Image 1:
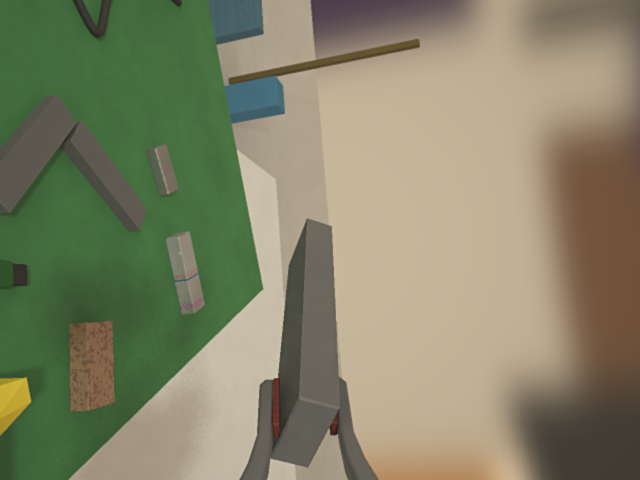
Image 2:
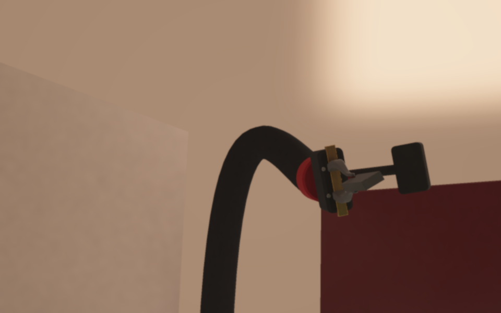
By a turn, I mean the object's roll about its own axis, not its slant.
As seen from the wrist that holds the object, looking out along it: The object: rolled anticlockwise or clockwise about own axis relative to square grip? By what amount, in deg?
Clockwise, 19°
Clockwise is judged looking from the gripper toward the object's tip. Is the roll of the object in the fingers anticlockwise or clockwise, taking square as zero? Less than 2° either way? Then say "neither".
Clockwise
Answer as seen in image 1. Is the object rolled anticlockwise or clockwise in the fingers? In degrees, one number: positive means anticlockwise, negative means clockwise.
-19
